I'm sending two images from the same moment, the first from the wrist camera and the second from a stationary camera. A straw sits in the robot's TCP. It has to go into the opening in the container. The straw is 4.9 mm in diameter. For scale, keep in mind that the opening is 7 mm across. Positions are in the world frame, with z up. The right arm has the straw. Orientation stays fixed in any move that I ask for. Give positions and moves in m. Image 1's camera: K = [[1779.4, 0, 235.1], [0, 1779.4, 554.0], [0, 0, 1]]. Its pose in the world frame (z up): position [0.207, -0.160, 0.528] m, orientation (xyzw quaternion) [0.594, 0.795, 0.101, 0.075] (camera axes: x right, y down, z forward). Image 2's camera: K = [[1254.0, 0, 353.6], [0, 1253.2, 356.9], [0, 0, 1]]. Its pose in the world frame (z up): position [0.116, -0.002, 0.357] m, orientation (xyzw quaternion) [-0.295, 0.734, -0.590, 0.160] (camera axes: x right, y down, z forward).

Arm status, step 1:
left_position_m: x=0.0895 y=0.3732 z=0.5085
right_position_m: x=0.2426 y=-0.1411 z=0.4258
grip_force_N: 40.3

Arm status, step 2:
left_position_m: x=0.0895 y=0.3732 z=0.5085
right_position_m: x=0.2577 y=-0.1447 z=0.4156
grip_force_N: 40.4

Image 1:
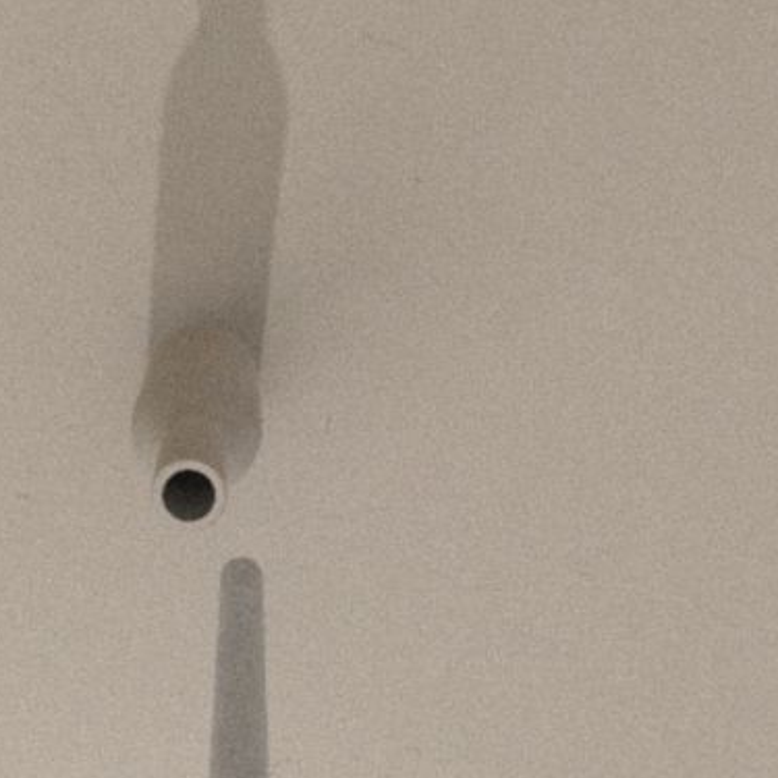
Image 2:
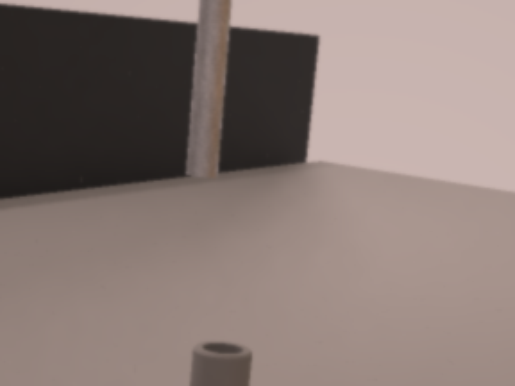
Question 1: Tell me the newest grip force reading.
40.4 N

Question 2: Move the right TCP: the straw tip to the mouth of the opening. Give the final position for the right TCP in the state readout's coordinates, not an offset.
x=0.2566 y=-0.1520 z=0.3864

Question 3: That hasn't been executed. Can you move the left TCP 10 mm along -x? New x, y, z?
x=0.0795 y=0.3732 z=0.5085
